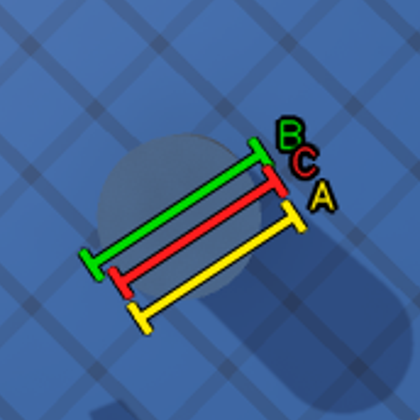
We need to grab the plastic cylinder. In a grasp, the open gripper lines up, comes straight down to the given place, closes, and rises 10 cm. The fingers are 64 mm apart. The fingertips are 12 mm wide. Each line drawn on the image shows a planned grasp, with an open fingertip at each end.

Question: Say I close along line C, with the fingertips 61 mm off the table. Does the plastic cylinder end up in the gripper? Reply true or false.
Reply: true
